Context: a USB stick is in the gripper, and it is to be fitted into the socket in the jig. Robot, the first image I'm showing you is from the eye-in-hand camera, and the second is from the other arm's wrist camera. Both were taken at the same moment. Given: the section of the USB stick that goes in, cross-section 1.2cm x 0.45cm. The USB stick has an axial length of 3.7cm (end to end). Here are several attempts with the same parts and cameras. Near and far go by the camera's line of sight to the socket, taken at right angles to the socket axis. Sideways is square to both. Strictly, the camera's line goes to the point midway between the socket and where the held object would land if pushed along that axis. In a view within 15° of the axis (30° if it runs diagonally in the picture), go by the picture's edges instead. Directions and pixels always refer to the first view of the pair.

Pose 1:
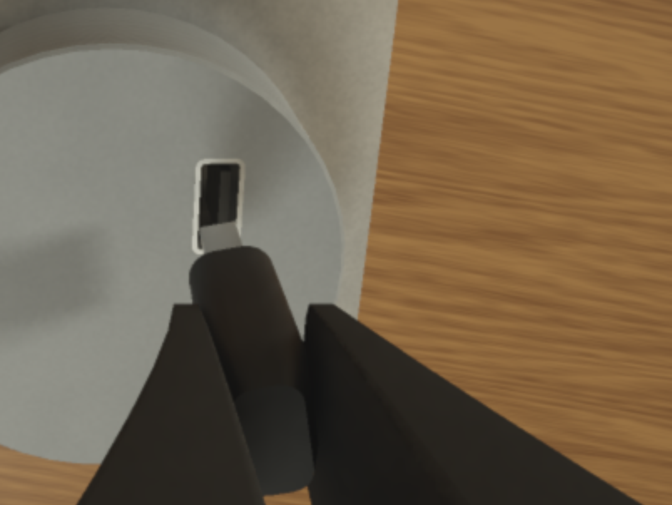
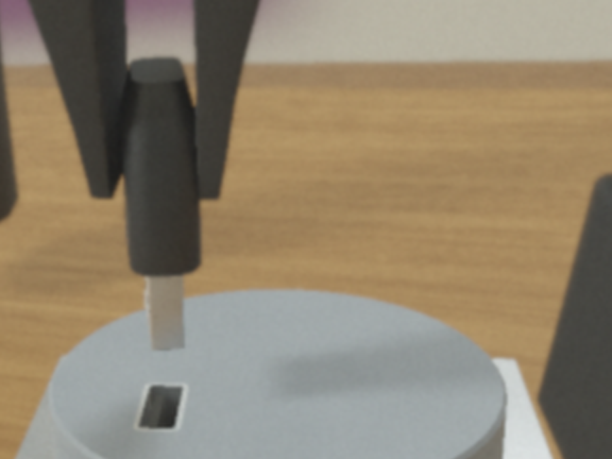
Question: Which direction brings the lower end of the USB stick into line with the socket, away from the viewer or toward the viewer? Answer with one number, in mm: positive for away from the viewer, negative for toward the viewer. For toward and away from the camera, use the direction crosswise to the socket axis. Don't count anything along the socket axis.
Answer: -3

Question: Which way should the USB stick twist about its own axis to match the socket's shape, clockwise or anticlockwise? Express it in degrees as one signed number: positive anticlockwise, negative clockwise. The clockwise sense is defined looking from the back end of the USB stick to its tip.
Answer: -11

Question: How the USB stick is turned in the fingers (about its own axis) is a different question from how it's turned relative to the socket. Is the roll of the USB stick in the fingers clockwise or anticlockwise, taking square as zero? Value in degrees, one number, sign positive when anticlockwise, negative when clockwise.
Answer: +11

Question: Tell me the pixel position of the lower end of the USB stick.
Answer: [224, 267]

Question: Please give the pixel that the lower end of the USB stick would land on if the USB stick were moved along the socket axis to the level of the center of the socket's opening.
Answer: [212, 229]

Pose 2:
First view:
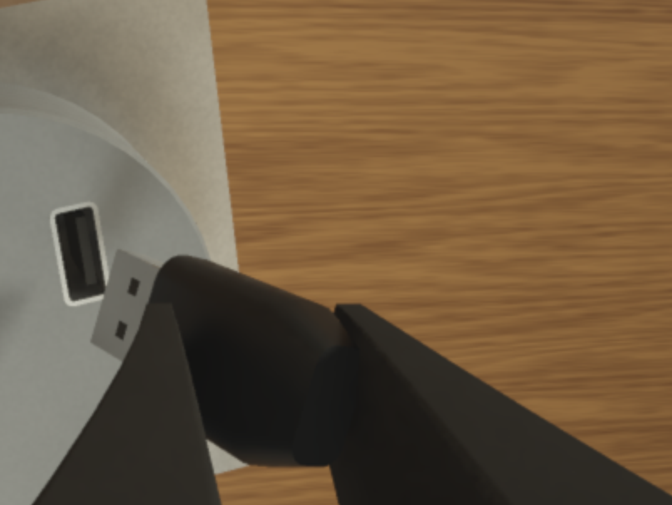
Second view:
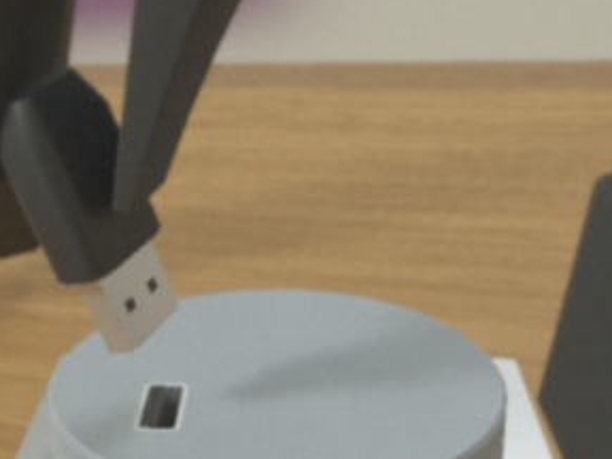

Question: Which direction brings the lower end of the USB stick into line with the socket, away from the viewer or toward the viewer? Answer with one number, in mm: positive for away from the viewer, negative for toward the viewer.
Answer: -3

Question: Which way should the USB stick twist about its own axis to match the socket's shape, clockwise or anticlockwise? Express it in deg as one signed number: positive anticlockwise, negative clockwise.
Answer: +29

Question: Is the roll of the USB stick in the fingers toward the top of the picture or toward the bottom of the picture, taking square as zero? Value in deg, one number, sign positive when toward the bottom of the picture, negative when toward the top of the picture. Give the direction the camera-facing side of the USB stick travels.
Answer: -18

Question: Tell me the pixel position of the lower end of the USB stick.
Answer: [117, 298]

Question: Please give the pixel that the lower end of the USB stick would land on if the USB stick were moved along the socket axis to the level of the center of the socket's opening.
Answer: [98, 267]

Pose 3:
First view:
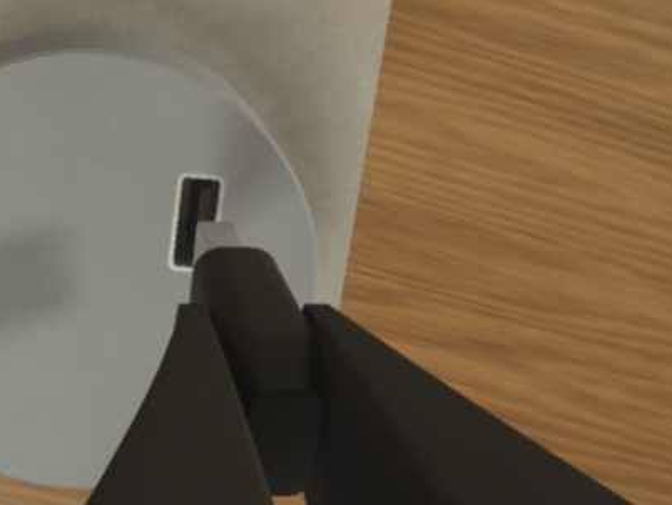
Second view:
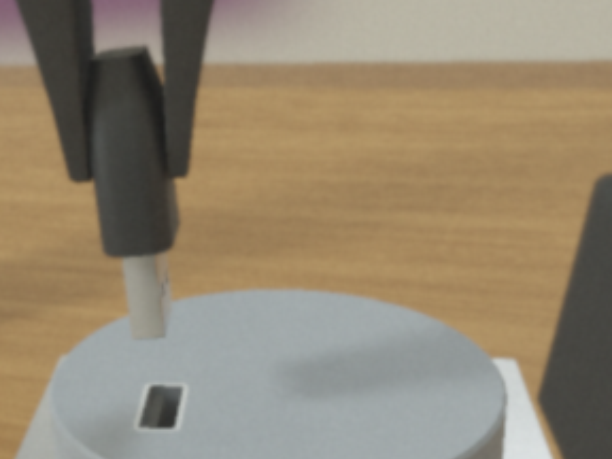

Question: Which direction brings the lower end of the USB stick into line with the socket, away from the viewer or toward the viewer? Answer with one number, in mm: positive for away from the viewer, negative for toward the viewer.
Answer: -1

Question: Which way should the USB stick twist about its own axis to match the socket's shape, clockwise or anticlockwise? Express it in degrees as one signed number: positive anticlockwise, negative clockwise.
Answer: -2

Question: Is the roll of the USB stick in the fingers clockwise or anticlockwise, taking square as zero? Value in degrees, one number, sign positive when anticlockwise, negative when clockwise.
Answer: -3

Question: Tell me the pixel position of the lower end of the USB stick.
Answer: [210, 265]

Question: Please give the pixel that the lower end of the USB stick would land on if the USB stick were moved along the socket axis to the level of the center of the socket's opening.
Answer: [200, 233]
